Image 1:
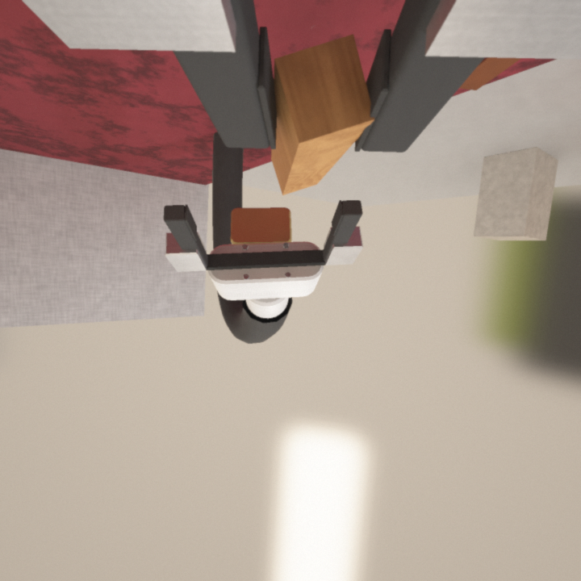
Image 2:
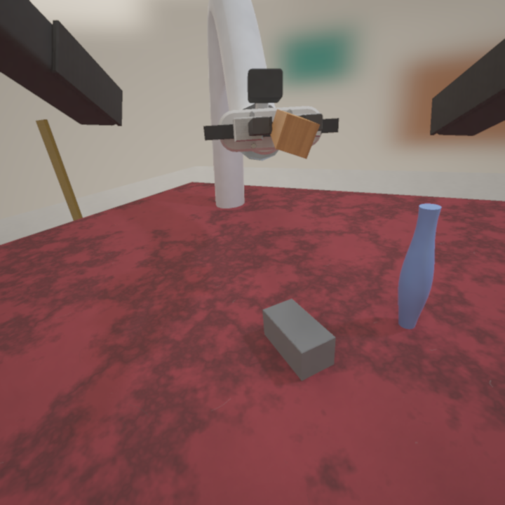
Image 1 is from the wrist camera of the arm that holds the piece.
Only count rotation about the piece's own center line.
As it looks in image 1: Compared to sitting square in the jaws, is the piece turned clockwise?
No
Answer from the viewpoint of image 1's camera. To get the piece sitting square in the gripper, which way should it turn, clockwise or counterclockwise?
Clockwise
